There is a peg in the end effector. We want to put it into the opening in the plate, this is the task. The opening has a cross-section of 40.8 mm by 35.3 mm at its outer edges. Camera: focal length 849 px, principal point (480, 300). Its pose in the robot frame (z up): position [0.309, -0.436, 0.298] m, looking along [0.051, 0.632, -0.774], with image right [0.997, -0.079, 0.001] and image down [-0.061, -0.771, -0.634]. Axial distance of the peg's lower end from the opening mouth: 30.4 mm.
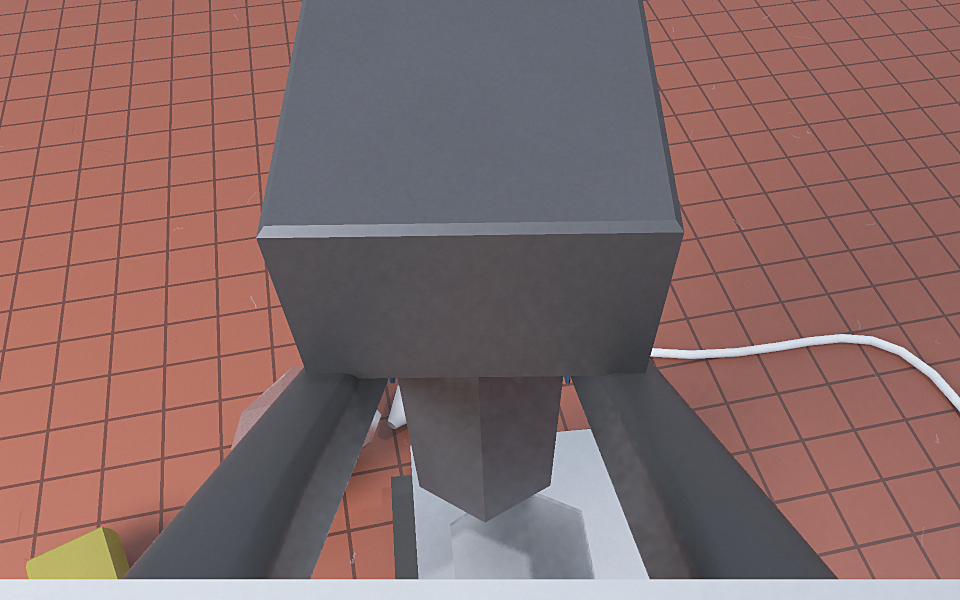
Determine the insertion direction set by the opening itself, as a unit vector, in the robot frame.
[0.00, 0.00, -1.00]
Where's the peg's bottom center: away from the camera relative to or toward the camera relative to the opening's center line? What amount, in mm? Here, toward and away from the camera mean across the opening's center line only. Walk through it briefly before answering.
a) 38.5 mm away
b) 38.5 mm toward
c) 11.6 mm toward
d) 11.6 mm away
Bottom at (484, 453), opening at (521, 553)
Gap along the axis ≈ 30.4 mm
Pushed straight in, it lands at (484, 509)
Its miss has a component of 41.8 px away from the camera
Scale that way ≈ 3.61 px/mm
Offset = 41.8 / 3.61 = 11.6 mm
Final answer: d
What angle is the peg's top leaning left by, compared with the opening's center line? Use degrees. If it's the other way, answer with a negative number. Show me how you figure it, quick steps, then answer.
Bottom at (484, 453)
50 mm back along its center line: (480, 341)
If it were straight, that would be at (486, 325)
The difference has a component of 4.5 px left
At about 5.2 px/mm, that's 4.5 / 5.2 = 0.9 mm
Its top leans asin(0.9 / 50) = 1° that way, so its bottom points right
Final answer: 1
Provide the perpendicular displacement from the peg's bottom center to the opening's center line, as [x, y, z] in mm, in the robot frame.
[8.6, -13.0, 0.0]
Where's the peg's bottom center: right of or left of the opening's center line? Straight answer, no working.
left
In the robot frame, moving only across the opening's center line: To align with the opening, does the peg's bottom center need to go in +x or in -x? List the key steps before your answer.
Move right ≈ 10.4 mm, along [0.99, -0.14, 0.00]
Move away from the camera ≈ -11.6 mm, along [0.14, 0.99, 0.00]
x: 10.4 × 0.99 + -11.6 × 0.14 = 8.7 mm
Final answer: +x
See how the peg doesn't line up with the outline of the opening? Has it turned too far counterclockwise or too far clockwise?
clockwise
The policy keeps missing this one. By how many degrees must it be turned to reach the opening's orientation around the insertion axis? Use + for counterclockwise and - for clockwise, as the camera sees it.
6°
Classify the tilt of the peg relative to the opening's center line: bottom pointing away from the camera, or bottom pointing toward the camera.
away
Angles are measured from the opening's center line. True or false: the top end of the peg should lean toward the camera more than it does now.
False
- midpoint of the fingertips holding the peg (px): (480, 322)
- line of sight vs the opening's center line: 23°
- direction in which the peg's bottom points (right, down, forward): [0.02, 0.57, 0.82]
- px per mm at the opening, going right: 3.9
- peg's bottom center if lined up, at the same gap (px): (526, 500)
